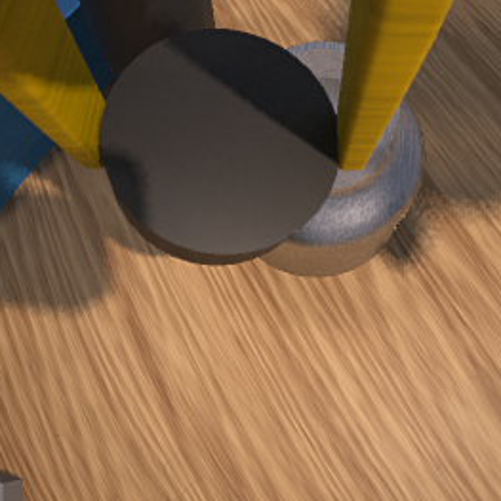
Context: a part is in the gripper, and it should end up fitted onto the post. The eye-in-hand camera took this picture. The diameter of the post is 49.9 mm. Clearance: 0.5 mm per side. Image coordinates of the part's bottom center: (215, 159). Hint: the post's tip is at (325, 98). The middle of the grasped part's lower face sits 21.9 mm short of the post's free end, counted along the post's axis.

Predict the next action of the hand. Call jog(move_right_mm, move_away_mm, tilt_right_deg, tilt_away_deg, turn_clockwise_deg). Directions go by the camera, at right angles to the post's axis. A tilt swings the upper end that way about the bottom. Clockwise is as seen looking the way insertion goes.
jog(32.7, 30.1, -14, 6, 0)
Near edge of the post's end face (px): (332, 165)
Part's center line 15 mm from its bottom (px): (221, 138)
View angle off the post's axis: 32°
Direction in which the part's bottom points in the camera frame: [-0.24, 0.38, 0.89]
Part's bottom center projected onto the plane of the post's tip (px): (225, 190)
